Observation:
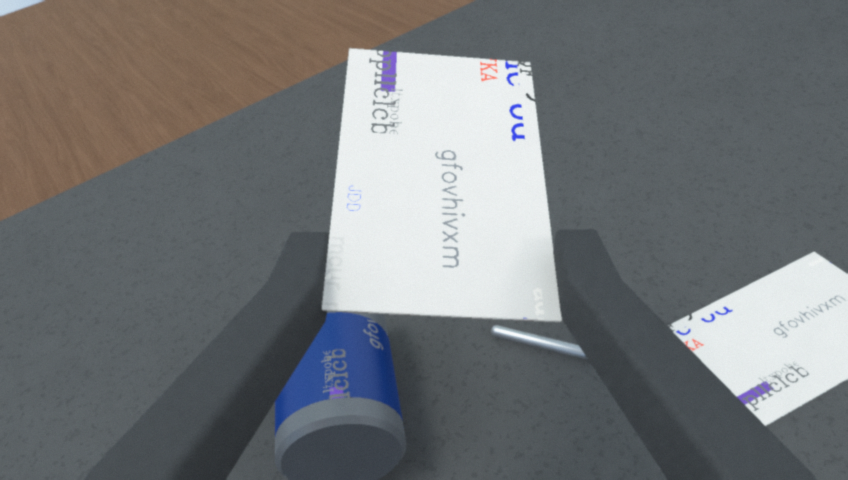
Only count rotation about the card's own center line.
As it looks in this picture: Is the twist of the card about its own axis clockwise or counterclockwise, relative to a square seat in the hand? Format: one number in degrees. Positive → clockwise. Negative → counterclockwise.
7
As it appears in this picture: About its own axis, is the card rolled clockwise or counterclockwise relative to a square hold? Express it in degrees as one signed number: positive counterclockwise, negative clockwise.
-7
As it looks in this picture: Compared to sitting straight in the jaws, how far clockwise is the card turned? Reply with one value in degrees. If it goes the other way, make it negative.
7
